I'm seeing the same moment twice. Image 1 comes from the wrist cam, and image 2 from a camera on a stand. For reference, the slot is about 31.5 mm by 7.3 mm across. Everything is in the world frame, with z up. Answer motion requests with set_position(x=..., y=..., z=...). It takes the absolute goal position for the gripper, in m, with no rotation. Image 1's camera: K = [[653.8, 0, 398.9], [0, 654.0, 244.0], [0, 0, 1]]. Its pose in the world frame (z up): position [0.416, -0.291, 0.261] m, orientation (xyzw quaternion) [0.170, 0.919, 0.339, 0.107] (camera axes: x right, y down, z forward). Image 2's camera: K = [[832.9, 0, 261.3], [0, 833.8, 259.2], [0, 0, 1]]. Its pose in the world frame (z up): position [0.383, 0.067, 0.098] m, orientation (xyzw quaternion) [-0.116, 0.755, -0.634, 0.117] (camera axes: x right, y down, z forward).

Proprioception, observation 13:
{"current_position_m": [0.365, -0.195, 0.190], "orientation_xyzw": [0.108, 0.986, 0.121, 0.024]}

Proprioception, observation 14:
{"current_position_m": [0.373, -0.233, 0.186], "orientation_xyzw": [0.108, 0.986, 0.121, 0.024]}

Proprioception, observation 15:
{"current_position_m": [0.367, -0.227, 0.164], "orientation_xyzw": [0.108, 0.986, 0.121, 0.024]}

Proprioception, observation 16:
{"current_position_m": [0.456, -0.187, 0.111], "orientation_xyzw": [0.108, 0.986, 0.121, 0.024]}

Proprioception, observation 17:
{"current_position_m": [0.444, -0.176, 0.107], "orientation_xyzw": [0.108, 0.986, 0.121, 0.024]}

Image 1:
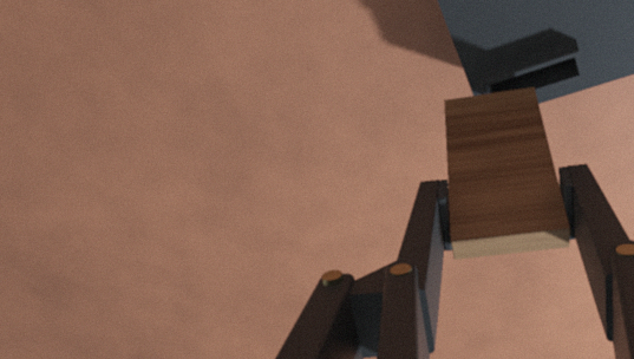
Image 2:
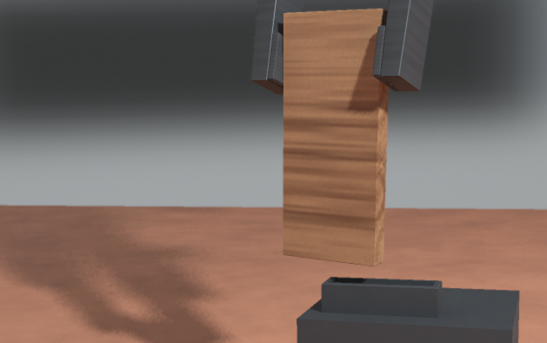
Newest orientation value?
[0.108, 0.986, 0.121, 0.024]
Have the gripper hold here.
set_position(x=0.444, y=-0.176, z=0.107)
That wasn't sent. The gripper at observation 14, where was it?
[0.373, -0.233, 0.186]
